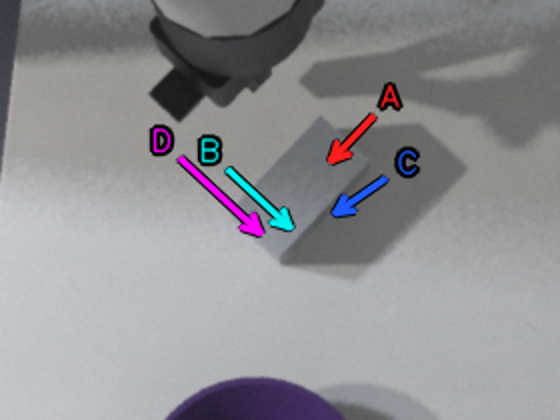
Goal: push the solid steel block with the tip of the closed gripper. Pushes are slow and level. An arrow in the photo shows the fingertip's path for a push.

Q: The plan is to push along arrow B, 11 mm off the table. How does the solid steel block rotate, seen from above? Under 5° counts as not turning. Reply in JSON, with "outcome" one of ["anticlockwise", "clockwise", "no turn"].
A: {"outcome": "anticlockwise"}
